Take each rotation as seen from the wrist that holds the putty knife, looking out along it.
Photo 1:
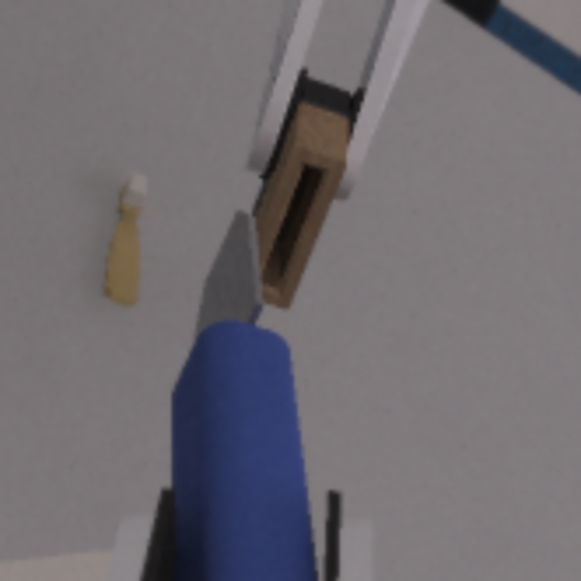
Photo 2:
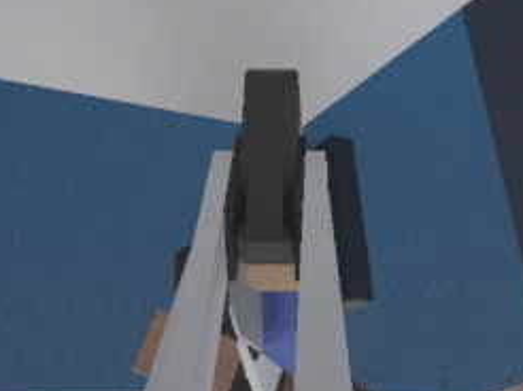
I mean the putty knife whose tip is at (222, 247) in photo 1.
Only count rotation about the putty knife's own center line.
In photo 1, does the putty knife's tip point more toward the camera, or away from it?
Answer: away

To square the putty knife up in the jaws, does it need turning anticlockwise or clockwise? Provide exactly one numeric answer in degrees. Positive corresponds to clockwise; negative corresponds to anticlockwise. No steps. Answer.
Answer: -22
